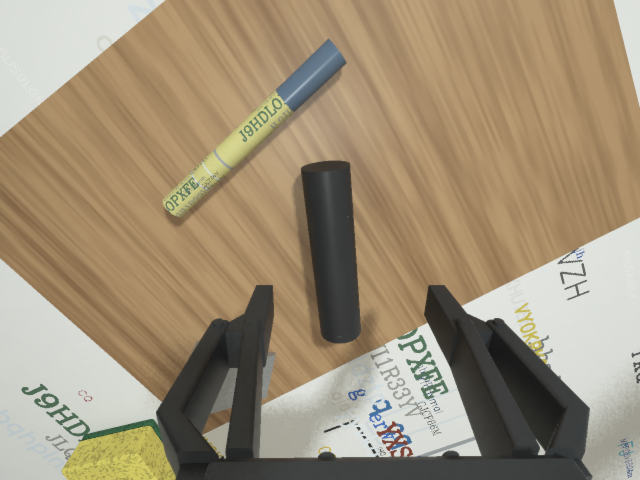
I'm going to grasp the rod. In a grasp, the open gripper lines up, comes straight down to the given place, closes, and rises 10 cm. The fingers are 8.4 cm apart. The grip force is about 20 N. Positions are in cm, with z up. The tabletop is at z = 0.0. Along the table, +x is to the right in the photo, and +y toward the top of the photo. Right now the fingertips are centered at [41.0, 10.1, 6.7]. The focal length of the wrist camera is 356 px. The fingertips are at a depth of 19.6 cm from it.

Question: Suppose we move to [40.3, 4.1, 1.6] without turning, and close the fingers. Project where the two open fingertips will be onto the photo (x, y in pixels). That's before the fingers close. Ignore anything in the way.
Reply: [275, 331] and [387, 331]

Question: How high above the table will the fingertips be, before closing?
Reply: 1.6 cm

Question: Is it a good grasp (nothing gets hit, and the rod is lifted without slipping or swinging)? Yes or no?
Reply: Yes
